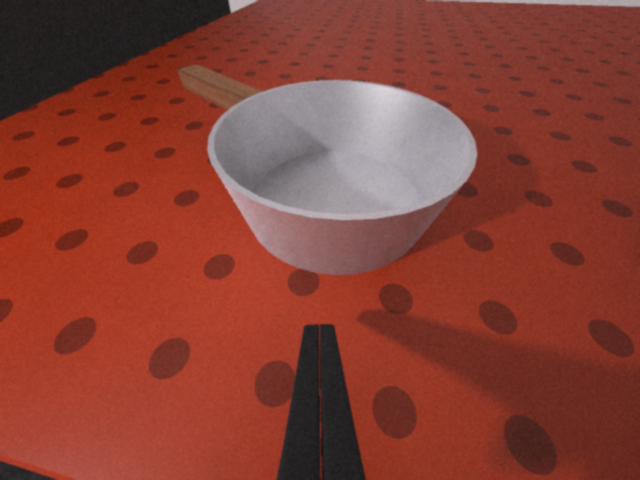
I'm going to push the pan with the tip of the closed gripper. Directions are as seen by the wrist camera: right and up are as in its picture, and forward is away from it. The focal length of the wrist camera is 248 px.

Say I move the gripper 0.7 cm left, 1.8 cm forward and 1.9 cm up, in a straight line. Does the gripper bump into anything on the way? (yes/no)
no

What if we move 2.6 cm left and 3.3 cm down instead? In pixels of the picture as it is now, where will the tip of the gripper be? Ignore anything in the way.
(262, 399)
